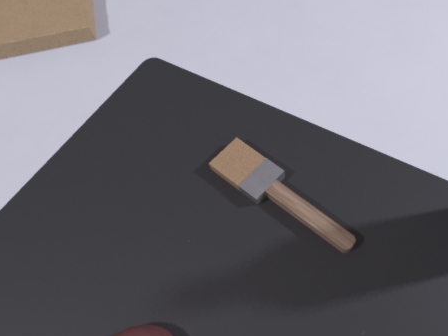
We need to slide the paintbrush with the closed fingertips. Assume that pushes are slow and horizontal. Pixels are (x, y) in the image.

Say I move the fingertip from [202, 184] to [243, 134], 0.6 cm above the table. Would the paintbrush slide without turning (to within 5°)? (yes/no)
no
